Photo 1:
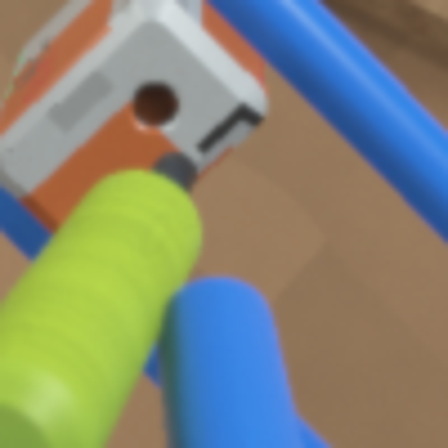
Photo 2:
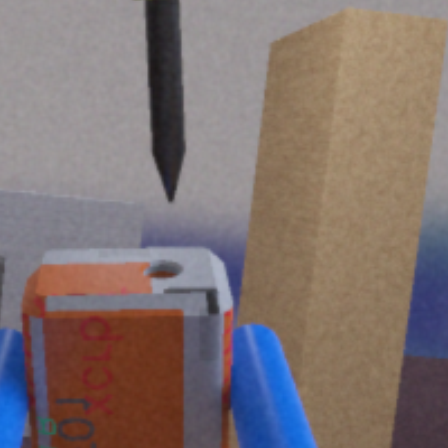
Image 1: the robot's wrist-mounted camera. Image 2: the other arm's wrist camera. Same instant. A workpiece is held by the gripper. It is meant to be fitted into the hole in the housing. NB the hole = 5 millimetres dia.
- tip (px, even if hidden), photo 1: (185, 157)
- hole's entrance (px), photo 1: (155, 106)
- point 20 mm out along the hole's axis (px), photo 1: (147, 169)
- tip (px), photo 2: (170, 202)
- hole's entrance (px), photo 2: (161, 269)
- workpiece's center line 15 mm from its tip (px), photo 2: (165, 82)
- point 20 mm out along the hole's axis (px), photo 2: (160, 125)
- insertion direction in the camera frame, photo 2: [0.03, 0.92, 0.38]
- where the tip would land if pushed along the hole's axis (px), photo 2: (171, 280)
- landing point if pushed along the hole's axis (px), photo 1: (187, 123)
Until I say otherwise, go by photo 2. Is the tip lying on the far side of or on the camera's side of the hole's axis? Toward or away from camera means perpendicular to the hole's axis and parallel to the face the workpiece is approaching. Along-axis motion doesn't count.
camera's side
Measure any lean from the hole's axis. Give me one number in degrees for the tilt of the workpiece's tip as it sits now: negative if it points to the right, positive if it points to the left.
-2°
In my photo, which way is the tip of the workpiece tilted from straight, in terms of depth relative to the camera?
Toward the camera
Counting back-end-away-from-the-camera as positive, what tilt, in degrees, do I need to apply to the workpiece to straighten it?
-9 degrees
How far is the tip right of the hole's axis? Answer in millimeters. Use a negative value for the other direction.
1
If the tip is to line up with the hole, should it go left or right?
left
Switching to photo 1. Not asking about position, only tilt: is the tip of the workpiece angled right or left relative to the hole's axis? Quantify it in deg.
8 degrees right
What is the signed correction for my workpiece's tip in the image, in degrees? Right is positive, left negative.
-8°
